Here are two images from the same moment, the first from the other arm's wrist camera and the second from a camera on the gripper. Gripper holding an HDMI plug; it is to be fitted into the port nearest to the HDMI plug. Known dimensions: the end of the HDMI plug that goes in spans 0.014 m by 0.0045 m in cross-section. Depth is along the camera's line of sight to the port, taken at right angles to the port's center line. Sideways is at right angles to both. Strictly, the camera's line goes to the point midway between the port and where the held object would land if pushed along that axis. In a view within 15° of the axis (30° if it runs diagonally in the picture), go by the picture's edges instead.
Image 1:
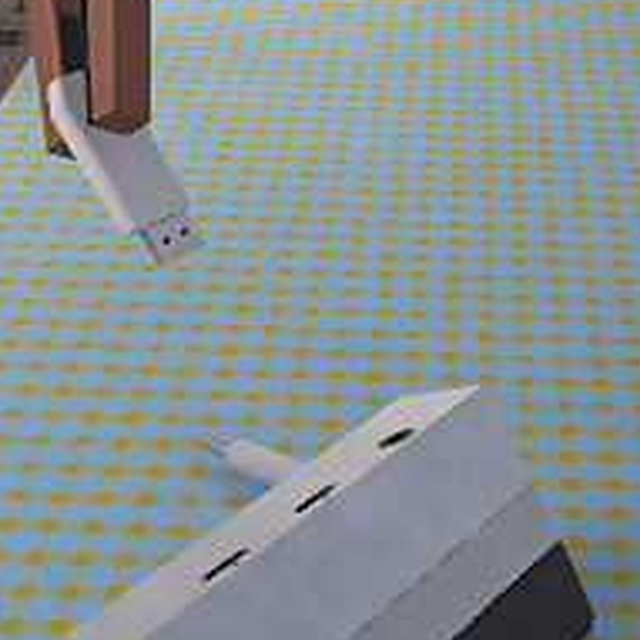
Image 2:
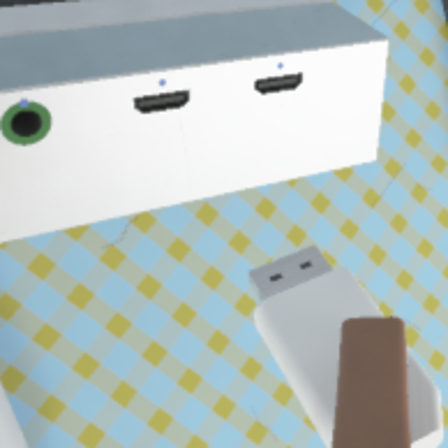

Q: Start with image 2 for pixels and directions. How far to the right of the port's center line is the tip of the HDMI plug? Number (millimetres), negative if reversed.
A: -2.3
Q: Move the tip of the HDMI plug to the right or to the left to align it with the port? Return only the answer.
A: Right
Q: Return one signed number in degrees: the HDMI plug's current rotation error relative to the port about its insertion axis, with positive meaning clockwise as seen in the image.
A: -9
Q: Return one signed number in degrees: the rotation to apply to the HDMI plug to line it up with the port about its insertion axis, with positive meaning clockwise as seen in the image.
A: 9
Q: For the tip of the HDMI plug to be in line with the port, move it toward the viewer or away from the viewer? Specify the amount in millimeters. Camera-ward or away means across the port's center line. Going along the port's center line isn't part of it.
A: Toward, 3.3 mm
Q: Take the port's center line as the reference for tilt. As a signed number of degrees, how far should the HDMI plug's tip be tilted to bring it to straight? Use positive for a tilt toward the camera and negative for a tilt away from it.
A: -6°
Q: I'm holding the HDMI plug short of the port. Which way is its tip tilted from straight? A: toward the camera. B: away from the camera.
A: A
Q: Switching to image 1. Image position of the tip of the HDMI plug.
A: [180, 256]
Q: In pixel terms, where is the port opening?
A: [315, 497]
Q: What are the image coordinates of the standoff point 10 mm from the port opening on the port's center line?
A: [298, 464]
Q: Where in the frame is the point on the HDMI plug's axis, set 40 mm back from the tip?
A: [85, 99]
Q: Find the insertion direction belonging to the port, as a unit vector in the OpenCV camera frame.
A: [0.40, 0.84, 0.37]
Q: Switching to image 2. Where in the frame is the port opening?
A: [162, 102]
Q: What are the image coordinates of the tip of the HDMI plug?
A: [281, 264]
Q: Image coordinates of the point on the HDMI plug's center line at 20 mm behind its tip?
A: [330, 338]
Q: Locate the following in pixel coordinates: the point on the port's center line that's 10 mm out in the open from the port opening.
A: [176, 118]
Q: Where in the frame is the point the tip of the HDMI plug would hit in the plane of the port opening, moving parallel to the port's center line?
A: [162, 116]
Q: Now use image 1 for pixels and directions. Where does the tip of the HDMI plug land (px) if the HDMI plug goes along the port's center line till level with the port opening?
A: [307, 497]
